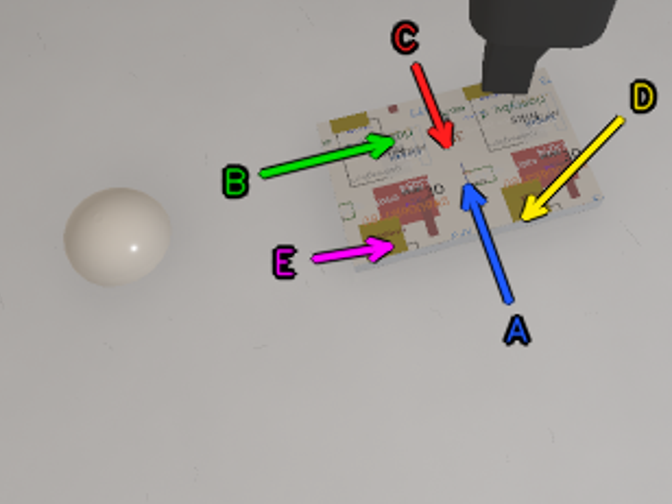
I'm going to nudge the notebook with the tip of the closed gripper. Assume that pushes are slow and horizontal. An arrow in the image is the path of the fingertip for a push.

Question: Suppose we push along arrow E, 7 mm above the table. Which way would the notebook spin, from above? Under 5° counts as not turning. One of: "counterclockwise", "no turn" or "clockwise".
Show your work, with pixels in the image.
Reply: The push goes from (315, 258) to (388, 246).
In the image, it goes mostly right.
The center of mass is at (455, 164).
The push's line passes below the center of mass.
Pushing right, below the center of mass, turns it counterclockwise.
Answer: counterclockwise
